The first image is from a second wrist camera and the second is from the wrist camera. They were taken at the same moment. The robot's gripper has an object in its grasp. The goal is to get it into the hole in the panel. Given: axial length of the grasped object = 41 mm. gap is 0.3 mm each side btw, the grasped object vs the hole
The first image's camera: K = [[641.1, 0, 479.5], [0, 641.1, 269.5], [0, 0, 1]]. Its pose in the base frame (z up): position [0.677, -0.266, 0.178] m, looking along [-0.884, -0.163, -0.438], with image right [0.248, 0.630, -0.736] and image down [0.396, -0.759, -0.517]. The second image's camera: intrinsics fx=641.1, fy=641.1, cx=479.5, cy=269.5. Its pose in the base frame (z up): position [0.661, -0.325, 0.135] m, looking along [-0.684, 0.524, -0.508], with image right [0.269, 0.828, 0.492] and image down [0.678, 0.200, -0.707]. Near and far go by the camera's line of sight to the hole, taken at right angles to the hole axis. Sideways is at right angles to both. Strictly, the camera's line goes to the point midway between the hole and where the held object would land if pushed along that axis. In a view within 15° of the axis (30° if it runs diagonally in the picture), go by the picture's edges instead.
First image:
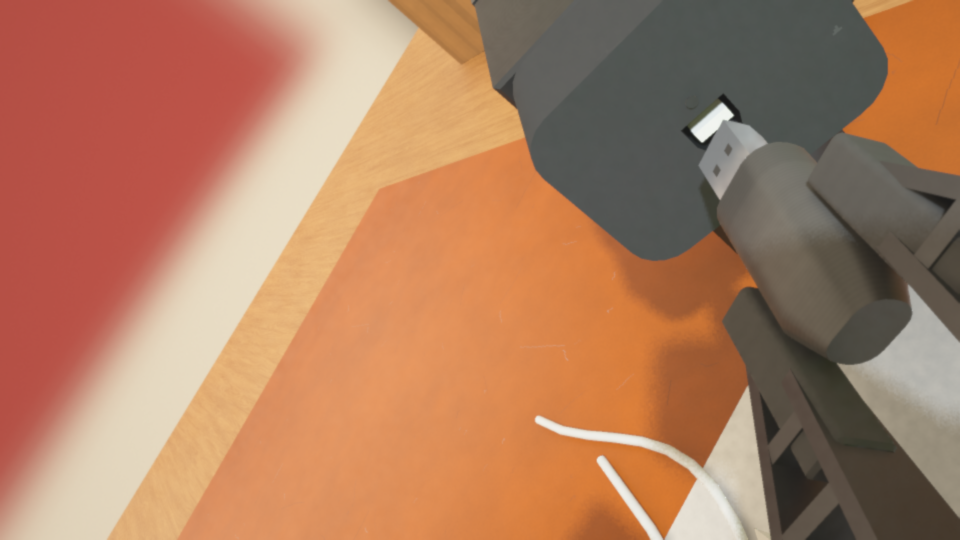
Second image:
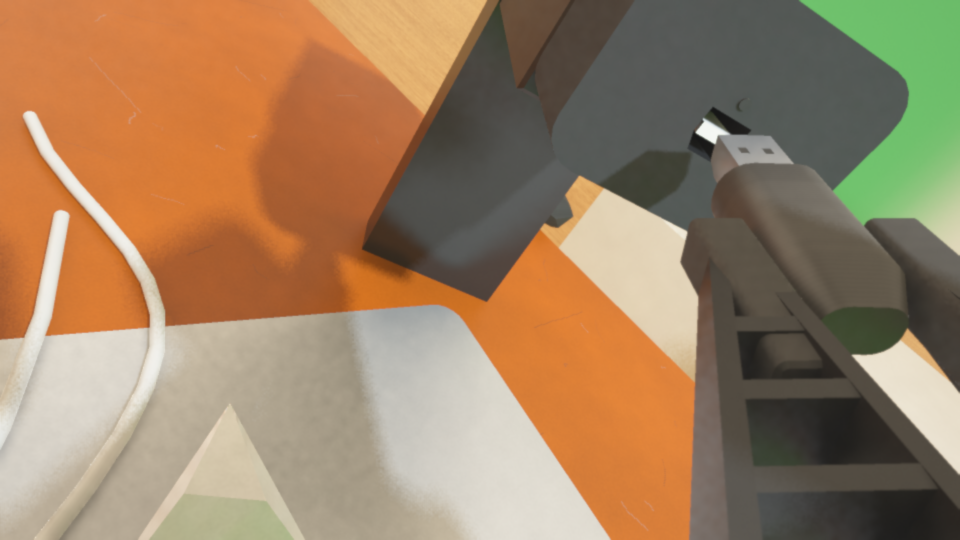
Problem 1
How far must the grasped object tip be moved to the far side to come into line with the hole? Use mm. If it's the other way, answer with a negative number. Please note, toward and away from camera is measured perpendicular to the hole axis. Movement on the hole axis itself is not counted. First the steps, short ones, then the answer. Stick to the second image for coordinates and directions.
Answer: The second image: leading end at (737, 156), hole at (716, 137)
The first image: leading end at (731, 147), hole at (715, 126)
Let g be the gap along the axis, d the offset away from the second image's camera, and s the offset to the right in the second image
s ≈ 0.8 mm
In the second image it looks 4.2 mm out along the axis: 0.54 g + 0.84 d - 0.01 s = 4.2
In the first image it looks -0.2 mm across the axis (right is positive): 0.96 d + 0.28 s = -0.2
Solving: g = 8.5 mm, d = -0.4 mm
Answer: +0.4

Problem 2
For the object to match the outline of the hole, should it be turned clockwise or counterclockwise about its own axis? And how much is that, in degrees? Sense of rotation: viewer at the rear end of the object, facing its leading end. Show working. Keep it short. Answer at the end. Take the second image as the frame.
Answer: Across its leading end, its midline runs from (711, 155) to (762, 157)
Matched to the hole, that would run from (717, 144) to (756, 167)
So it's rolled about 28° counterclockwise
Answer: Clockwise, 28°

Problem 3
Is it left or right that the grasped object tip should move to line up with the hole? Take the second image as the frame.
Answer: Left

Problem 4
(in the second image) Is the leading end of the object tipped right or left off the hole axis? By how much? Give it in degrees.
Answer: Right, 1°

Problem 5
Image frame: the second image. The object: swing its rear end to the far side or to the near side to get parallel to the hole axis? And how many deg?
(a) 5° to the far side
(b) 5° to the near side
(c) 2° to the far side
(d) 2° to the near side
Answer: c

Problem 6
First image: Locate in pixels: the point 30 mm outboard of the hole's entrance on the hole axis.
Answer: (799, 223)

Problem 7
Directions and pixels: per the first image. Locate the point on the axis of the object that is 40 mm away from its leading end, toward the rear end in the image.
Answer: (863, 327)

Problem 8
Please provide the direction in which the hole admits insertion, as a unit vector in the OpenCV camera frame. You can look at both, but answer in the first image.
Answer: [-0.06, -0.59, 0.80]

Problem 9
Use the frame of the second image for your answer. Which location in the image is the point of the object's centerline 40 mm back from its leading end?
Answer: (855, 325)

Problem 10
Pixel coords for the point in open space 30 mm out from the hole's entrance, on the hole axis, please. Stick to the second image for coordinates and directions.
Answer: (791, 237)

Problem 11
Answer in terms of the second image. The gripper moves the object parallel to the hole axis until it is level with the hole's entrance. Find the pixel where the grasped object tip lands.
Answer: (719, 132)

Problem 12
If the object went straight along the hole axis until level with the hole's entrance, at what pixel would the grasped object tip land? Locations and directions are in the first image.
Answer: (711, 124)
